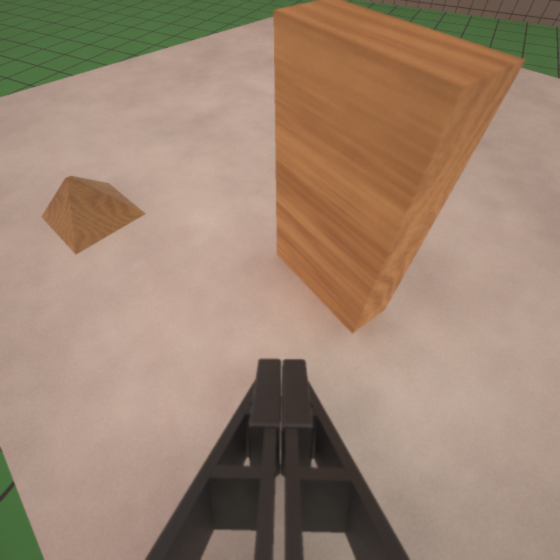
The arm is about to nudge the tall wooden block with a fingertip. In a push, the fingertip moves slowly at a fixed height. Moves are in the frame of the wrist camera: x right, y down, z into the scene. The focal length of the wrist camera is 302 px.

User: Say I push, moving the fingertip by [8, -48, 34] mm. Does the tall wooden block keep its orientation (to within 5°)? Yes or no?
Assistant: No
